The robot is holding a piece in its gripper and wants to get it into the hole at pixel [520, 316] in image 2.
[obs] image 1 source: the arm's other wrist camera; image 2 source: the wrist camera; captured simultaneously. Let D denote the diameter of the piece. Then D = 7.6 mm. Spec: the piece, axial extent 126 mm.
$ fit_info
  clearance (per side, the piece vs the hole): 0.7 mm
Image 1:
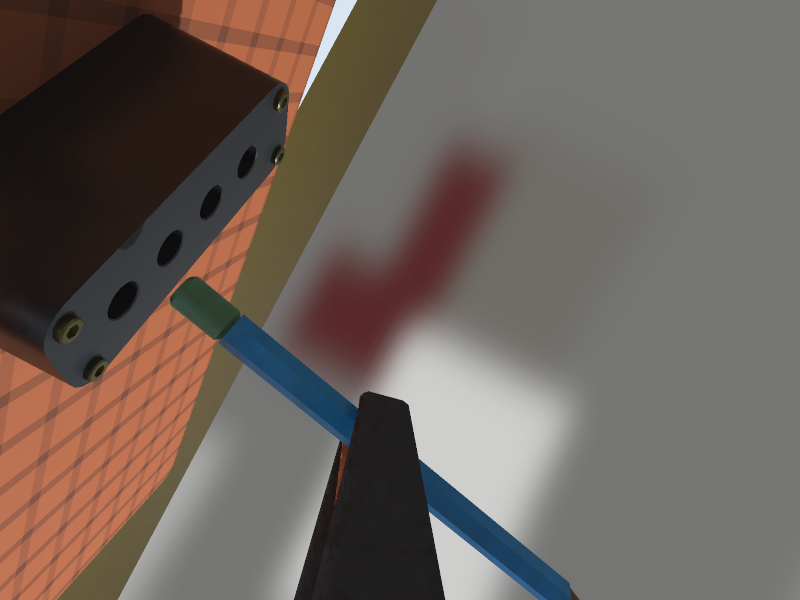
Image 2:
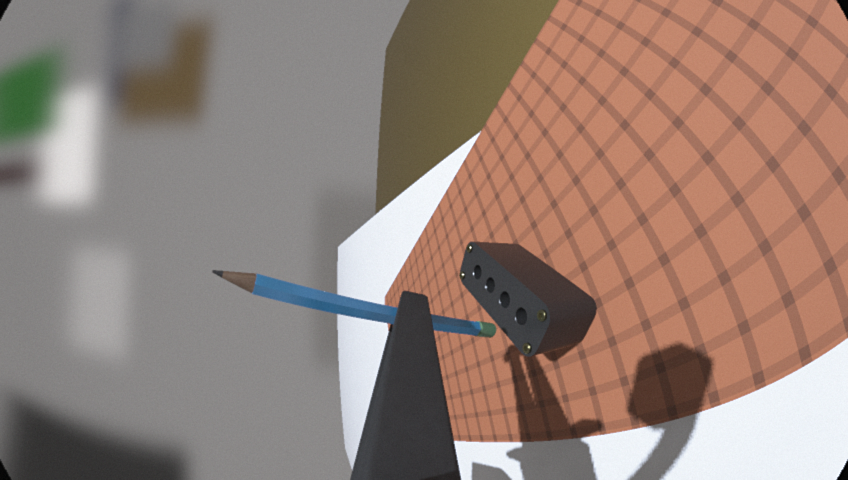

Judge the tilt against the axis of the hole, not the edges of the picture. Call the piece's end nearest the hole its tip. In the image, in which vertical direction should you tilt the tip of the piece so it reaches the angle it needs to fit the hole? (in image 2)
Up
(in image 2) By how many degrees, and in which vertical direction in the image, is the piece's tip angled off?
10° down
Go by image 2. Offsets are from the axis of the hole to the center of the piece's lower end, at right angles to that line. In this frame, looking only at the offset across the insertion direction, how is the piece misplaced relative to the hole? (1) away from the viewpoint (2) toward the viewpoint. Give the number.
1
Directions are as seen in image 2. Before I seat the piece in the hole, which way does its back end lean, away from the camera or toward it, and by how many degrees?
Toward the camera, by 16 degrees.
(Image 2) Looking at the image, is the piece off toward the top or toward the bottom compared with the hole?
It's off toward the bottom of the image.
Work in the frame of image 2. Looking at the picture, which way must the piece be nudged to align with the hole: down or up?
Up
